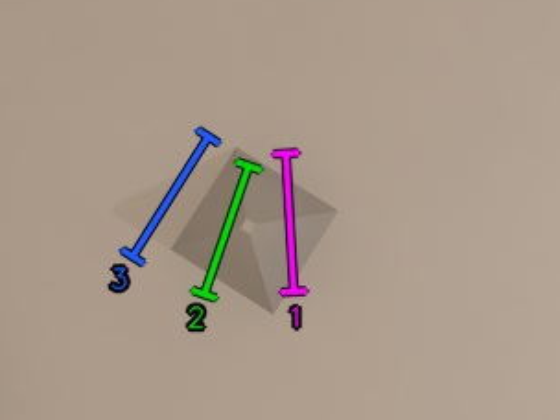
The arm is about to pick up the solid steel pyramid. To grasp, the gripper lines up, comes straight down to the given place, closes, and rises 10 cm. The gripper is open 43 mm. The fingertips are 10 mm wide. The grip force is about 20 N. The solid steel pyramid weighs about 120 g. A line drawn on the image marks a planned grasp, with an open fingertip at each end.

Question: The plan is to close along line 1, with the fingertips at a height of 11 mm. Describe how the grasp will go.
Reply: It slips out of the fingers as they lift.
